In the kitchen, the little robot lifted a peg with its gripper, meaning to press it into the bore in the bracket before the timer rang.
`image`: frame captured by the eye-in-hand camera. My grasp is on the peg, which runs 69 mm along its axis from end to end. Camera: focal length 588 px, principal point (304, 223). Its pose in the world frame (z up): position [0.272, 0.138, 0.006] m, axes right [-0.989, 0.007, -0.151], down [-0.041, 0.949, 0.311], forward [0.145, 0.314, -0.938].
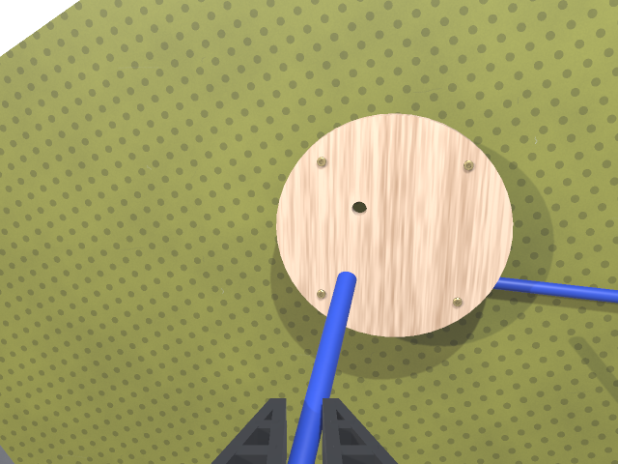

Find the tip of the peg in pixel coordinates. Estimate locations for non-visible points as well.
(347, 278)

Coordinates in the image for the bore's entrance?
(359, 208)

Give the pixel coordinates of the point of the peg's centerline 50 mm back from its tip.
(312, 416)

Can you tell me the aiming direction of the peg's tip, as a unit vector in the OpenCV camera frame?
[0.23, -0.61, 0.76]

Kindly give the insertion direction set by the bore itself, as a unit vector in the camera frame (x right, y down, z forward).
[0.15, -0.31, 0.94]

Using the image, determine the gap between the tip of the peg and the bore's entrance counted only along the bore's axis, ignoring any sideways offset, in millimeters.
82.2 mm

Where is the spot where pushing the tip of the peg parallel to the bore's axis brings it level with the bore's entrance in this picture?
(362, 204)

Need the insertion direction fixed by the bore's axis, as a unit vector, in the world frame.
[0.00, 0.00, -1.00]

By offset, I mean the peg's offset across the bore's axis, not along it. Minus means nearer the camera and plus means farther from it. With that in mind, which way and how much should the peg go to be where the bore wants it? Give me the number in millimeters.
+2.1 mm

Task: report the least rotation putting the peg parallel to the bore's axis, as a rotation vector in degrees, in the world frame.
[20, -5, 0]

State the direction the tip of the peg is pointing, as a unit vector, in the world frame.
[-0.09, -0.34, -0.94]

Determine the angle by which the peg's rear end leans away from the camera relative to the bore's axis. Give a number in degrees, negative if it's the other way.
21

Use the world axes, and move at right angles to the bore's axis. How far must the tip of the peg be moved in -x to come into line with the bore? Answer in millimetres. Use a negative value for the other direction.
-1.3
